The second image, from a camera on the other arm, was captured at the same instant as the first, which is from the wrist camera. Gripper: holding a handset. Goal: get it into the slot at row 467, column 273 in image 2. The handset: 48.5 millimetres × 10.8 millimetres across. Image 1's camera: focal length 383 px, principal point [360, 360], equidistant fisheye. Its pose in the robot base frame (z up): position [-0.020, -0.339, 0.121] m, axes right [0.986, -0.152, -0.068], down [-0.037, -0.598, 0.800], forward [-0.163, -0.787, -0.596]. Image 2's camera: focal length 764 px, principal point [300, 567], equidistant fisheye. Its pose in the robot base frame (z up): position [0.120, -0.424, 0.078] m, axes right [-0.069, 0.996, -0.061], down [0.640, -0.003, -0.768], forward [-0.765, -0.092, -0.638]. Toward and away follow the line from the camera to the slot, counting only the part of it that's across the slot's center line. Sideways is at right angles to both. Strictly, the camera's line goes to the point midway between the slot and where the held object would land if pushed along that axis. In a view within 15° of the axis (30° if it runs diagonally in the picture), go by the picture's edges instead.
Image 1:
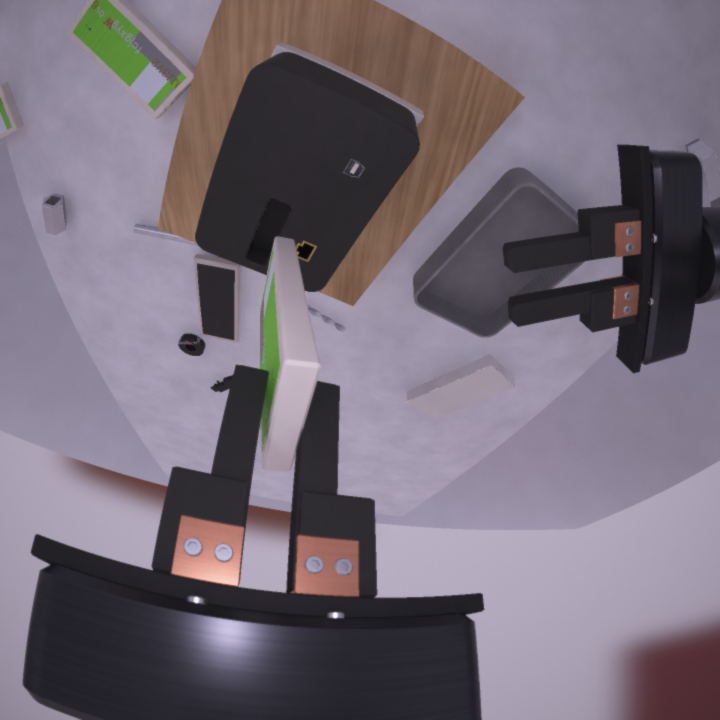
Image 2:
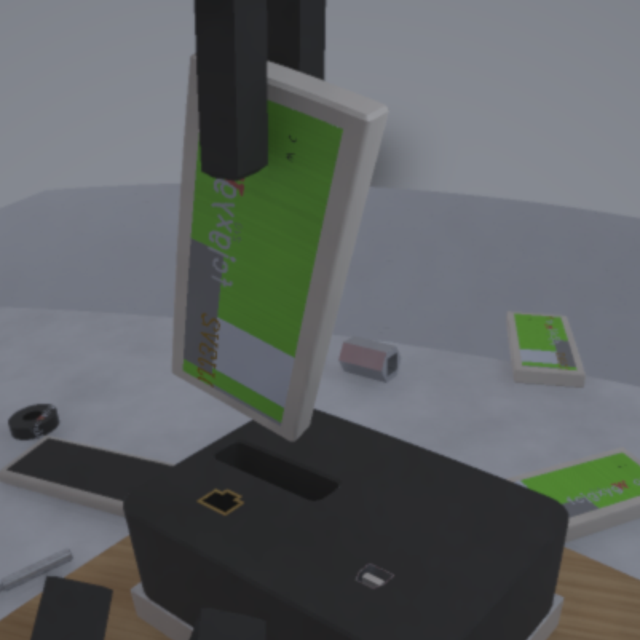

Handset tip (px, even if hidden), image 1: [275, 278]
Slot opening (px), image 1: [266, 235]
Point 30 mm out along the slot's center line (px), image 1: [253, 266]
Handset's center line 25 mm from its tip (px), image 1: [276, 298]
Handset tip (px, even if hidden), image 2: [238, 398]
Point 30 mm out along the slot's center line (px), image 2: [266, 392]
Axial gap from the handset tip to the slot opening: 34.1 mm
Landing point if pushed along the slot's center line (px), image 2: [249, 486]
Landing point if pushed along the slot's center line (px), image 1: [288, 241]
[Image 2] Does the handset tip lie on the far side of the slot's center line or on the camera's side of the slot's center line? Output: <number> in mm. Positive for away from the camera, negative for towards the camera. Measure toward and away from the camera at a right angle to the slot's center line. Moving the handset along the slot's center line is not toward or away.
-10.5
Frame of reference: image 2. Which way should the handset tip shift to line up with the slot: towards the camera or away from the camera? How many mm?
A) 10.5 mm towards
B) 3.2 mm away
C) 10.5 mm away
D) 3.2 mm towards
C
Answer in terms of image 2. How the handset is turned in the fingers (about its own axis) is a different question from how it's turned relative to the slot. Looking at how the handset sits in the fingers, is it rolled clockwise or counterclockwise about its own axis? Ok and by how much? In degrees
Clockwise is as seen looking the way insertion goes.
1° counterclockwise
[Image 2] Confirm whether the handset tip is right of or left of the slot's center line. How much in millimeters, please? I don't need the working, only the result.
9.2 mm left
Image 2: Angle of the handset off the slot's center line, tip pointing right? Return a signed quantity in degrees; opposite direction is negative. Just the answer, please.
-10
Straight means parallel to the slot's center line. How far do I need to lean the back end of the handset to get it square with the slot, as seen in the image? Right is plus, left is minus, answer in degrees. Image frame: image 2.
-10°
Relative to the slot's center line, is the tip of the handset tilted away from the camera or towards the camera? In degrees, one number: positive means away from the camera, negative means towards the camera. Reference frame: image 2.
21
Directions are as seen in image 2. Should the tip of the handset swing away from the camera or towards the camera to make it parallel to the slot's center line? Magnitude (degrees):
21° towards
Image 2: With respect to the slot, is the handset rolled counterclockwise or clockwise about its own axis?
Counterclockwise
